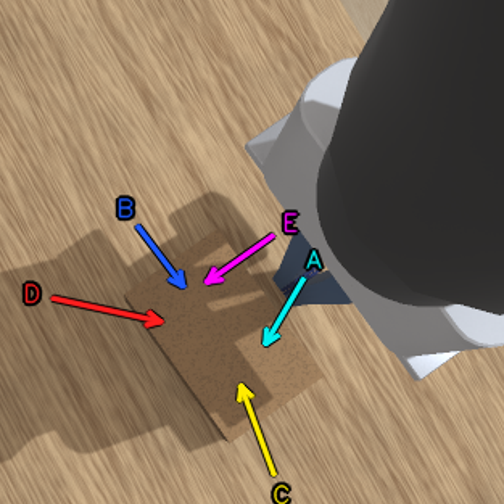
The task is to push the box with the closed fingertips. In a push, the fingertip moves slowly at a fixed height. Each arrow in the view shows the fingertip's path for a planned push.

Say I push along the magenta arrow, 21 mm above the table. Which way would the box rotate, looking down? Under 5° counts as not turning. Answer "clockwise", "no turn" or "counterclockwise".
counterclockwise

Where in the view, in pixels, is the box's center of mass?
[220, 336]

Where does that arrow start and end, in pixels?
From [272, 236] to [207, 281]
